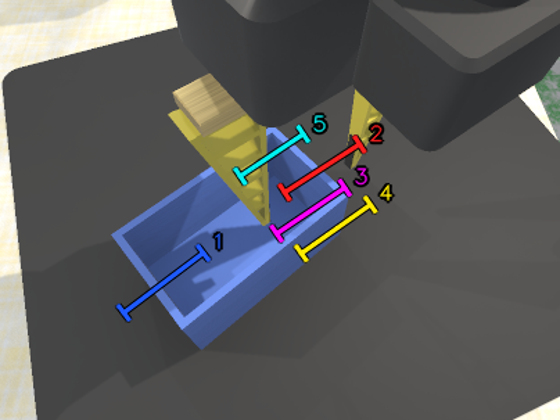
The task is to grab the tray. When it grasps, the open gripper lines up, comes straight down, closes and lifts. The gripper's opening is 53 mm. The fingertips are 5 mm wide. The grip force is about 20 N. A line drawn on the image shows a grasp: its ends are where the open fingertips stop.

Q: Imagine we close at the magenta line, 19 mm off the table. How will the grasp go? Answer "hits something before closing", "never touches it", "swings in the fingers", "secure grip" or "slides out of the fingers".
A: secure grip
